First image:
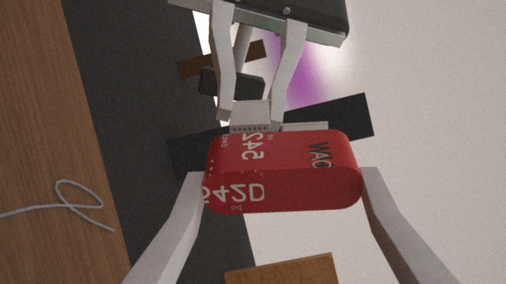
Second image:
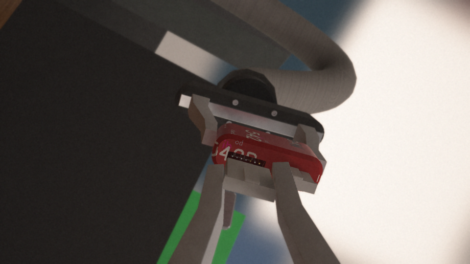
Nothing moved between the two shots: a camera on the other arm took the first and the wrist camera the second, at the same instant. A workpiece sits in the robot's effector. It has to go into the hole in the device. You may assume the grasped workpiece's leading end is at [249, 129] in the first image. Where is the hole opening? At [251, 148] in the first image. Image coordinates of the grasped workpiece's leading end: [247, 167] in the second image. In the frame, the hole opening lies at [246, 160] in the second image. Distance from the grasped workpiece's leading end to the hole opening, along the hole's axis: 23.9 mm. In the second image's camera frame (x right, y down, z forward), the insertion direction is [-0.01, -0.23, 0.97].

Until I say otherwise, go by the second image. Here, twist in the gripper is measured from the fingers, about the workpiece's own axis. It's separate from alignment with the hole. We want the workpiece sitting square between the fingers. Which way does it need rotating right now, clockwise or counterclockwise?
It needs rotating counterclockwise, by 19°.

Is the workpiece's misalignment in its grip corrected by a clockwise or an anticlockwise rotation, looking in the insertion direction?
Anticlockwise

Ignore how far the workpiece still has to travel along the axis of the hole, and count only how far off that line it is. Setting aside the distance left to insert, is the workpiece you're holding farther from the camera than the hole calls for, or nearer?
Nearer

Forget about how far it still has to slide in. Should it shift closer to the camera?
No

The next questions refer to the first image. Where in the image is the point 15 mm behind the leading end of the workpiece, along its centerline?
[250, 114]

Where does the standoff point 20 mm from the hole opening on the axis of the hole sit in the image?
[252, 126]

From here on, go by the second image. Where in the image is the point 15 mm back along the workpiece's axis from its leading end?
[248, 179]

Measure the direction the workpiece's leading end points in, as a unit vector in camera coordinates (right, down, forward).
[-0.01, -0.23, 0.97]

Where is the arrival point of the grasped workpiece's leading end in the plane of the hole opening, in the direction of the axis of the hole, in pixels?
[245, 153]

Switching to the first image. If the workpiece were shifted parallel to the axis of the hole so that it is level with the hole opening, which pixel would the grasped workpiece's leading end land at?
[248, 155]

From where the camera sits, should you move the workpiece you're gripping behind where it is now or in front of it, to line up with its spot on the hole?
In front

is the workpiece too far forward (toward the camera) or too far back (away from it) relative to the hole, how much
too far back, 4 mm
